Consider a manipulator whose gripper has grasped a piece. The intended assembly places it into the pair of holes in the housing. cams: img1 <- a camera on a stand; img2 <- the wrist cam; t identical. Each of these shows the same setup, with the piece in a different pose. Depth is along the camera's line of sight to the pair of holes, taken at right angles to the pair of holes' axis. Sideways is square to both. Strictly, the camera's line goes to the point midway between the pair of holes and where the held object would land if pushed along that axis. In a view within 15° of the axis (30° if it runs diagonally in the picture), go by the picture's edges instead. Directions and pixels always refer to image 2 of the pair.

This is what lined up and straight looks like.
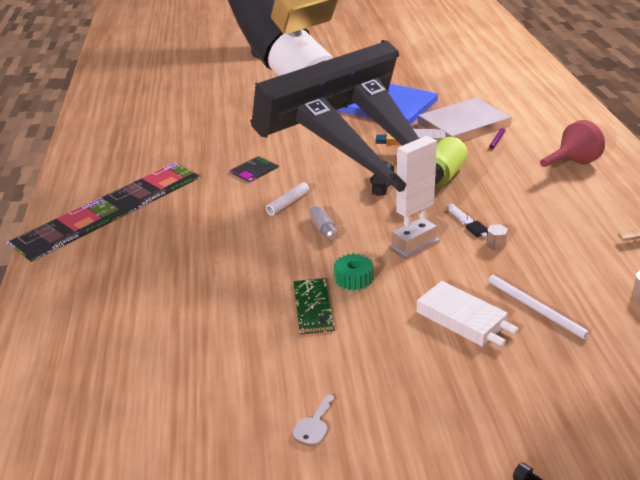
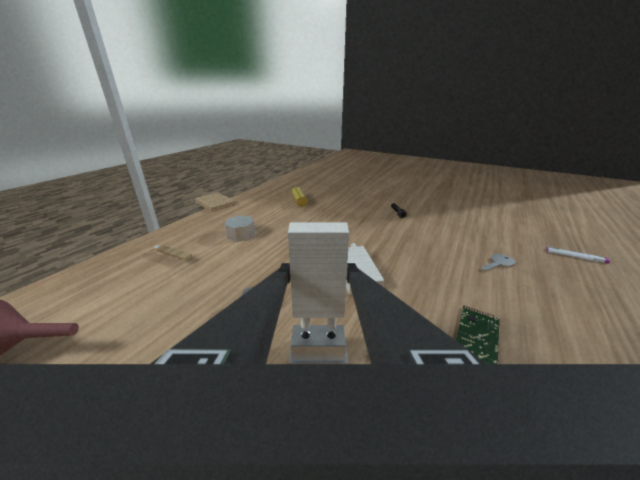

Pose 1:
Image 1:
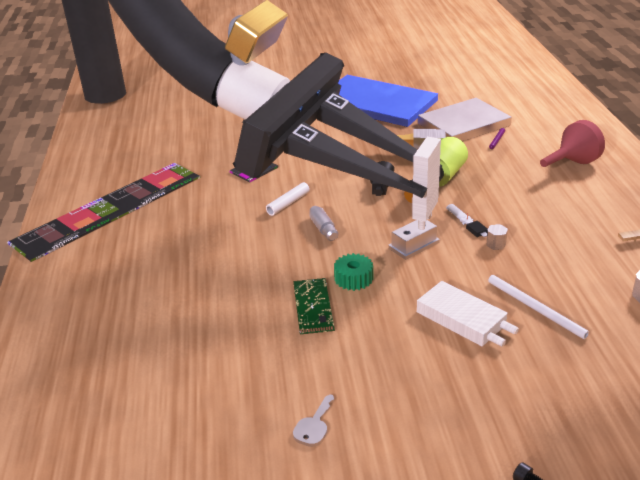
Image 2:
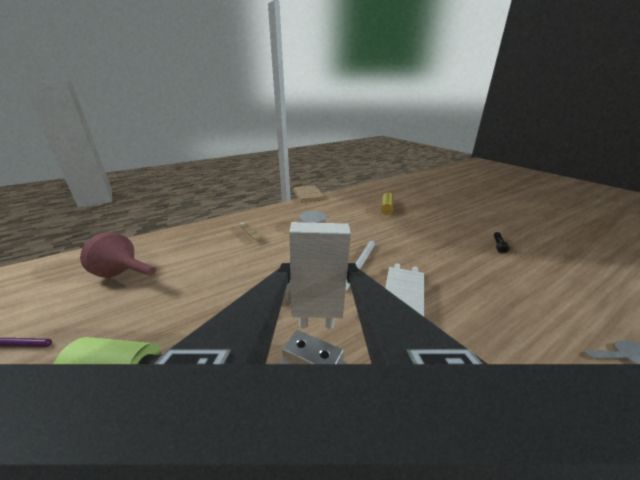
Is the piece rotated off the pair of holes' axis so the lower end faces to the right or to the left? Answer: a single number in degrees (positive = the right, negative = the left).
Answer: -2
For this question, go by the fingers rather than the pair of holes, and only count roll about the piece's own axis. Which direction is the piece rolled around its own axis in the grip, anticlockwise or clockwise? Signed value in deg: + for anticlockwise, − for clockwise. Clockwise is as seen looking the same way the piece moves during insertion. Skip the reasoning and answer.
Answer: 0
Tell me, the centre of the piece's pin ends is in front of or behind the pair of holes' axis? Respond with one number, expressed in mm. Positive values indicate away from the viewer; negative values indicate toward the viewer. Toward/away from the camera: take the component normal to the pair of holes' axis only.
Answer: 10
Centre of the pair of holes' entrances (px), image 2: (312, 348)
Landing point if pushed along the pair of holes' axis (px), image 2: (316, 336)
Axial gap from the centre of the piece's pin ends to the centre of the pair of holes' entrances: 10 mm

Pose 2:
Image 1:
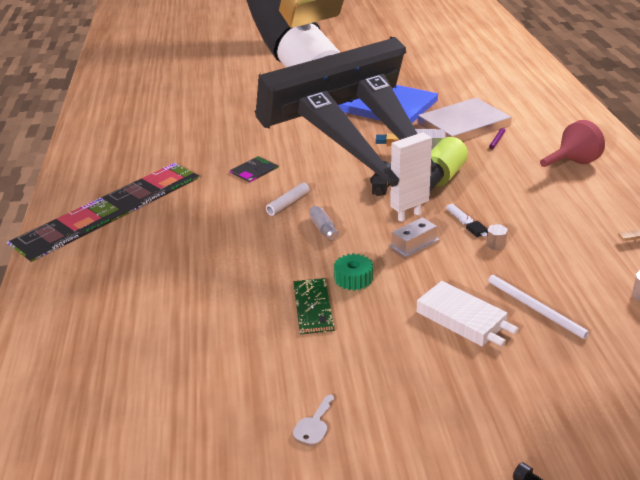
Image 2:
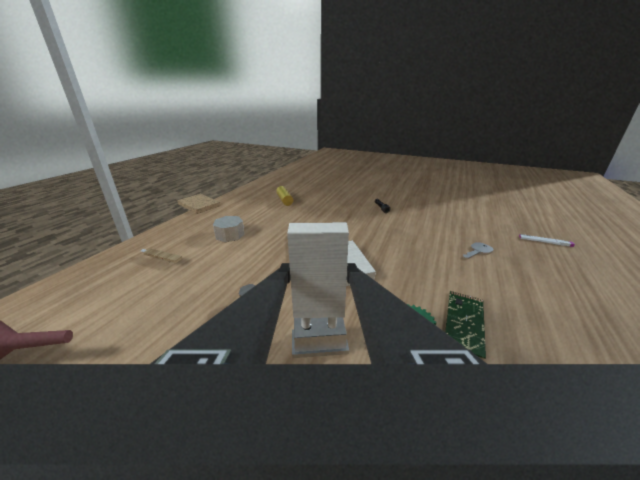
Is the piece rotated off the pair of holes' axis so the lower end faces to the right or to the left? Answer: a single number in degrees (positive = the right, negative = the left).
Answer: 1
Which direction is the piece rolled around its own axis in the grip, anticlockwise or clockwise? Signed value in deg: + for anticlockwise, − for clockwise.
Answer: 0
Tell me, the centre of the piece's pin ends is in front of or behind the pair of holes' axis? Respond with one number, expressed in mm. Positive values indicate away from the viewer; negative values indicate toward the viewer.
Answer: -8
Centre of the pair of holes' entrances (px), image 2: (319, 325)
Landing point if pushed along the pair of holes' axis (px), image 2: (319, 334)
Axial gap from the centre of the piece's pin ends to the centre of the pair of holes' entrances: 8 mm

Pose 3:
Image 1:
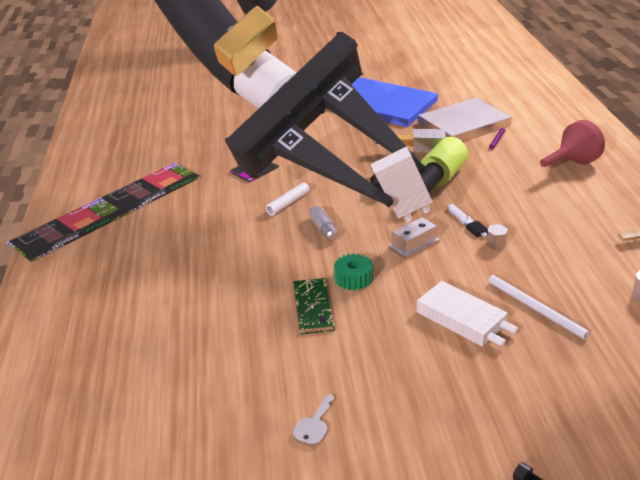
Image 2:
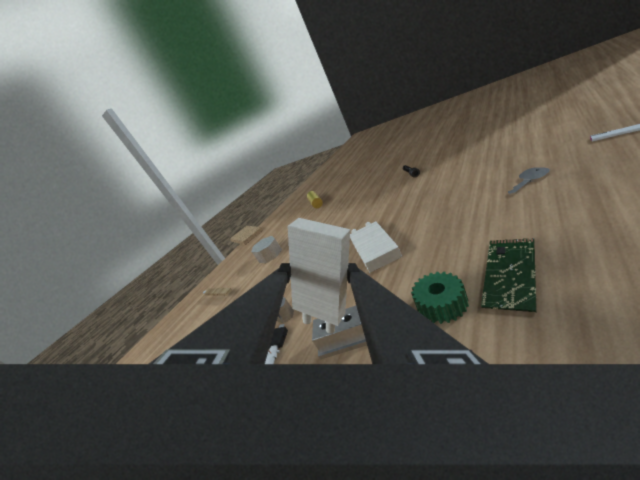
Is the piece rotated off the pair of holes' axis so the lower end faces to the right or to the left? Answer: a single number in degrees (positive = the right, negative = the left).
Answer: -24
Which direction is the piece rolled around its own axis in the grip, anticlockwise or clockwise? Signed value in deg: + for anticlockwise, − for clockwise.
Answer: -27
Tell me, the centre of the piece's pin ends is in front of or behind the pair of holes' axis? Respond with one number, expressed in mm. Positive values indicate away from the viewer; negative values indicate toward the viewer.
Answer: -2
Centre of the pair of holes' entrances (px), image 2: (335, 321)
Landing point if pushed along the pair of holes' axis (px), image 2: (323, 332)
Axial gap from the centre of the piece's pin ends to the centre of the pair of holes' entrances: 7 mm
